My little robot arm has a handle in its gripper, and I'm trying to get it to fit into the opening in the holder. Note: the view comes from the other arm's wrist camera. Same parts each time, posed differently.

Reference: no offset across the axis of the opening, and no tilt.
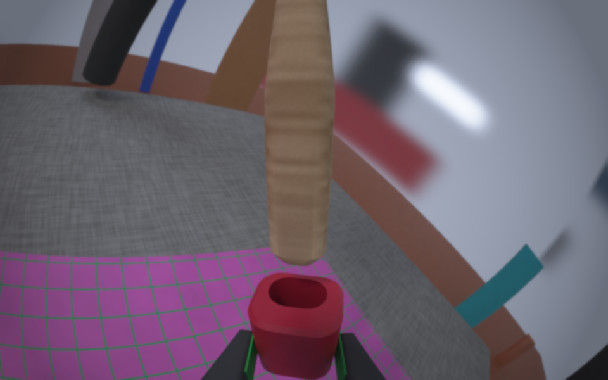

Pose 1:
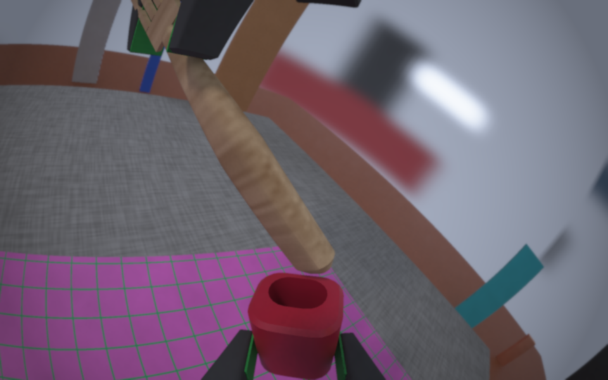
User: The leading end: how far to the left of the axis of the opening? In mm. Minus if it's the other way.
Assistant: -7.0
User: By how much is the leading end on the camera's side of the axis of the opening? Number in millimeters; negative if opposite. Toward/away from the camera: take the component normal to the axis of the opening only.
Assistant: -7.2
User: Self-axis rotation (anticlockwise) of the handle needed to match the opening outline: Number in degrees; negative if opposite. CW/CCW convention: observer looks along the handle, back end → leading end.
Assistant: 20
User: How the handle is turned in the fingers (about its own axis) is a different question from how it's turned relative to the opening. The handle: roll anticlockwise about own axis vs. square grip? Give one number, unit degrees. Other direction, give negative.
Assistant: 10
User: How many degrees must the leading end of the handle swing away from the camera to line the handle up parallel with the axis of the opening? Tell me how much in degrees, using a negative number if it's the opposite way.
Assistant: 1
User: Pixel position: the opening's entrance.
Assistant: [297, 292]
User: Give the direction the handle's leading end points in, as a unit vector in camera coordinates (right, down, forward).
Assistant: [0.51, 0.81, 0.28]
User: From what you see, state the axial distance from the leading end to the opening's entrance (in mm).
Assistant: 5.2

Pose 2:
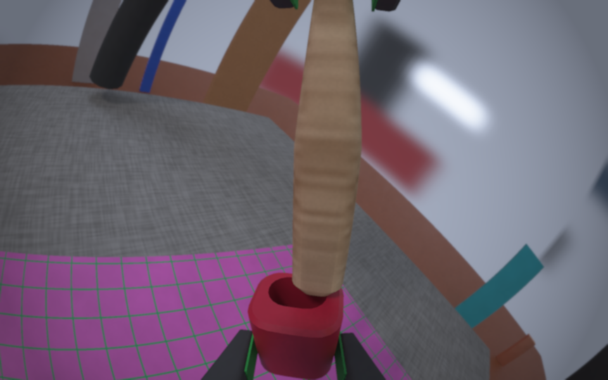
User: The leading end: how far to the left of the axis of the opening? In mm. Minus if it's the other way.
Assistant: -6.1
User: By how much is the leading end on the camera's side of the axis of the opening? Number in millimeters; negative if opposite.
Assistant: 0.3
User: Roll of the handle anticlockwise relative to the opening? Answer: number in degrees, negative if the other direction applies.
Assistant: -1
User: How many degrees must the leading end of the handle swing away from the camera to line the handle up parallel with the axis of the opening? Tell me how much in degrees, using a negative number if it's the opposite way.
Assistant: 0
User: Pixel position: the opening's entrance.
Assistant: [297, 292]
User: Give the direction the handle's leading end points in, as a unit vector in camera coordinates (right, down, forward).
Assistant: [-0.03, 0.93, 0.36]
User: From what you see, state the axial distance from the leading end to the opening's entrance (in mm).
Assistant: 2.1

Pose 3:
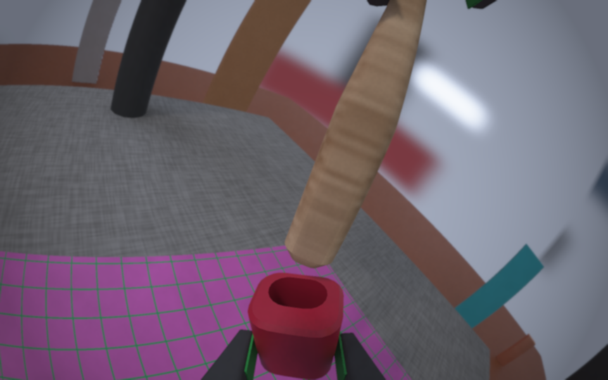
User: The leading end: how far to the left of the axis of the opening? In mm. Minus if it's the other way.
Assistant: -2.2
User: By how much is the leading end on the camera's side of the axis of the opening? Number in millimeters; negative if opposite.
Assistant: -3.6
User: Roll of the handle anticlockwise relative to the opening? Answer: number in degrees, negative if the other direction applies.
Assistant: -4
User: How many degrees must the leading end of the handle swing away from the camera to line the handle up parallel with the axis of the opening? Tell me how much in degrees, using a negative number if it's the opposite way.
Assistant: -1
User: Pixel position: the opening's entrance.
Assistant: [297, 292]
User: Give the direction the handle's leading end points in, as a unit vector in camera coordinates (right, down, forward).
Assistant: [-0.33, 0.87, 0.36]
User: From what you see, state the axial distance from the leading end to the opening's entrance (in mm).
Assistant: 11.3
